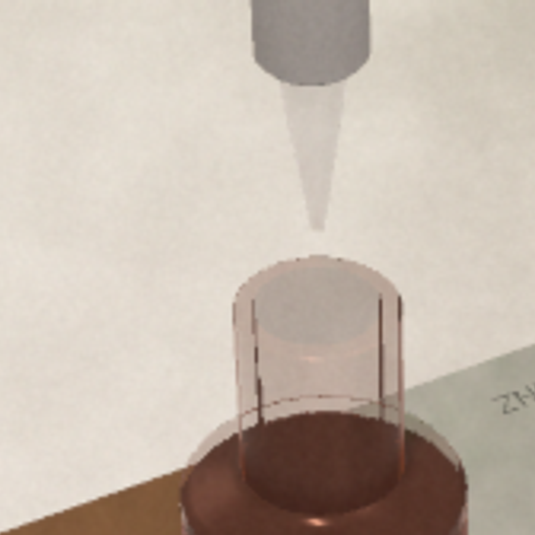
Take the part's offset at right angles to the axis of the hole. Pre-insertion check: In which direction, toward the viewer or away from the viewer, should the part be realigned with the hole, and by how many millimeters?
Toward the viewer, 1 mm
